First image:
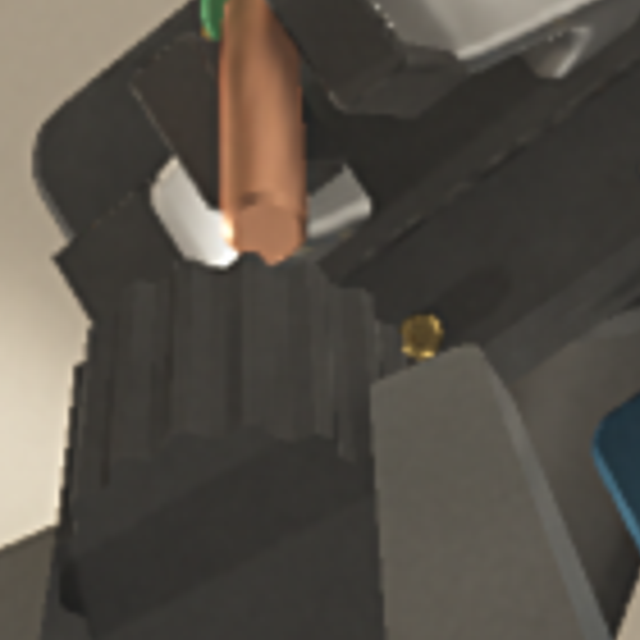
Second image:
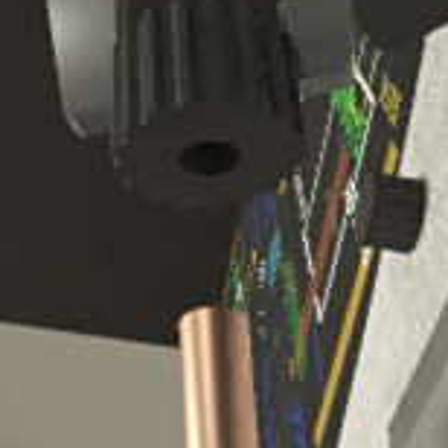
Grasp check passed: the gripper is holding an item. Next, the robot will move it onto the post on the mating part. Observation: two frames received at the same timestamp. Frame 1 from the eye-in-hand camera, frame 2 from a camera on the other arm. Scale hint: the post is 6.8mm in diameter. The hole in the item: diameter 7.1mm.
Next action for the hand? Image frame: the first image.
Move the item 0.17 cm to the right and 0.32 cm further from the camera. Then push it straight on.

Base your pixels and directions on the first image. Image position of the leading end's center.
[243, 387]

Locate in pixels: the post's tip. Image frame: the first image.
[265, 232]

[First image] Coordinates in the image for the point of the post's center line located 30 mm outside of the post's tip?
[272, 522]

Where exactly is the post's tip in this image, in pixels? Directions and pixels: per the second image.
[213, 316]

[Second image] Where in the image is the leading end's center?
[210, 158]

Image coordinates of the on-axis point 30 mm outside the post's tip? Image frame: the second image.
[199, 80]

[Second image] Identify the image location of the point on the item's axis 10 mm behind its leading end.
[204, 89]

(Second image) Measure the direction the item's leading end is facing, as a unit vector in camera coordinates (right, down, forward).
[0.07, 0.92, -0.38]

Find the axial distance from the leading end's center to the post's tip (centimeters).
2.13

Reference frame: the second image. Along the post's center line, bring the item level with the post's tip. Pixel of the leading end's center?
[221, 330]

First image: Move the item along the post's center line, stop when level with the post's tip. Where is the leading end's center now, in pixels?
[241, 198]

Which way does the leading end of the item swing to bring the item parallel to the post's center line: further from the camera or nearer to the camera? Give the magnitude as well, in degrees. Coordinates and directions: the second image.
0.9 deg nearer
